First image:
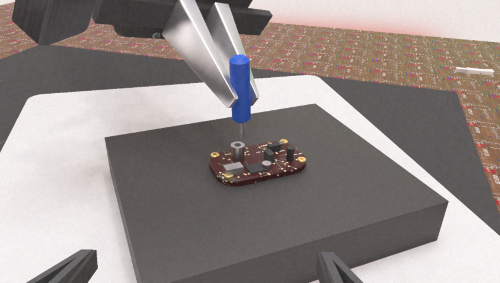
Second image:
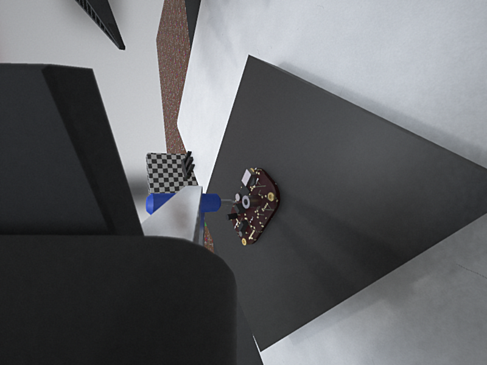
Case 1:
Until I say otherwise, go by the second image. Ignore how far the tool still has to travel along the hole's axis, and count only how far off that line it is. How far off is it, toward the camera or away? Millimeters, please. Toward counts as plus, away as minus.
-3.0 mm

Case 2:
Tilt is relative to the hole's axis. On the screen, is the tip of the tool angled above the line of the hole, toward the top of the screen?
No

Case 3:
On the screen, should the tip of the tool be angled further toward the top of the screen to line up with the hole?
Yes

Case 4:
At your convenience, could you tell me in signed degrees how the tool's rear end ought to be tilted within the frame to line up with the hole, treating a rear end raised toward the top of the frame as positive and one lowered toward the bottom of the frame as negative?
-5.0°
